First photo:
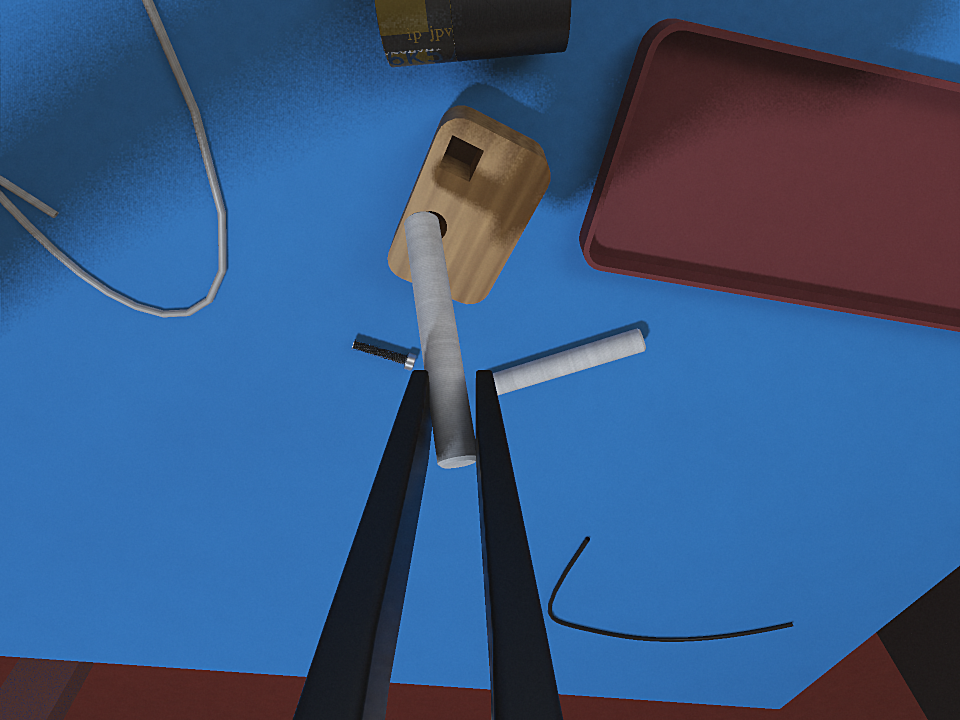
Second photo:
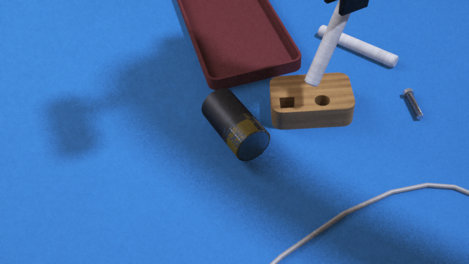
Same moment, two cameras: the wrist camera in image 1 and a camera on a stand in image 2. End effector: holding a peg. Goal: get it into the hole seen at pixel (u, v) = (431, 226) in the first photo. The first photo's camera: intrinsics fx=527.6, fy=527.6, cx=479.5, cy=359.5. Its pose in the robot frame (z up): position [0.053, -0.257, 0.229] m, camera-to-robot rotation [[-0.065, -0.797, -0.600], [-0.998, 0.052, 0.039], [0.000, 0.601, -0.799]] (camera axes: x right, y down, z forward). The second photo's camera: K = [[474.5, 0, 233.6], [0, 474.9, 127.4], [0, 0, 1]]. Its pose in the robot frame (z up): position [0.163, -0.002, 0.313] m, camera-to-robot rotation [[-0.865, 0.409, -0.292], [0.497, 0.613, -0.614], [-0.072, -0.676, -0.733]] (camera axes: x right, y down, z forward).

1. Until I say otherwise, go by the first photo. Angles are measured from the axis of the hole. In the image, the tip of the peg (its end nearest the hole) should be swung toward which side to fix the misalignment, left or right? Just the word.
right
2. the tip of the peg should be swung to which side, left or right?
right
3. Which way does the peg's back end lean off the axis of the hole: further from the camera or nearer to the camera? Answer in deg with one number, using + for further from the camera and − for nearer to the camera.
29
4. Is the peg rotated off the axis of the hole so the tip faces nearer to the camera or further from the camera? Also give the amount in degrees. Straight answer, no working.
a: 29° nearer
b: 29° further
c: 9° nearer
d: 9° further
a
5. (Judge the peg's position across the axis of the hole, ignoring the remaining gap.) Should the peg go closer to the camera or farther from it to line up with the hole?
Farther
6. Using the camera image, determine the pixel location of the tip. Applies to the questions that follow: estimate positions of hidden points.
[421, 220]
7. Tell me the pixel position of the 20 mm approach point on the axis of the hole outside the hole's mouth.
[427, 247]
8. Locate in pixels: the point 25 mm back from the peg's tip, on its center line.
[430, 281]
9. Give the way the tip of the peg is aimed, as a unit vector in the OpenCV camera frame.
[-0.17, -0.92, 0.35]
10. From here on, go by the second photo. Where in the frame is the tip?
[311, 83]
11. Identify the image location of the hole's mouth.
[322, 100]
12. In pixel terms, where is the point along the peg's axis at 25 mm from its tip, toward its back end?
[323, 55]
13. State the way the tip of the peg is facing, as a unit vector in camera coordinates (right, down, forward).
[-0.33, 0.86, 0.38]
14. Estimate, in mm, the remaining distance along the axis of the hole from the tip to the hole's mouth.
26.3 mm
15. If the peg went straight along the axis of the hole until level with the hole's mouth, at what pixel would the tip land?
[309, 106]
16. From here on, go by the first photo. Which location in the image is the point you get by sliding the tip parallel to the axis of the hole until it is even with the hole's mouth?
[427, 194]
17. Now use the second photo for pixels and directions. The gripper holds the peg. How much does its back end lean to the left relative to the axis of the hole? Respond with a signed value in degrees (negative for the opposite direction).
-19
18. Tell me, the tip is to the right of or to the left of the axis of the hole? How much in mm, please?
10.4 mm left
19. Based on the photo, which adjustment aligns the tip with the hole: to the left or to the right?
right
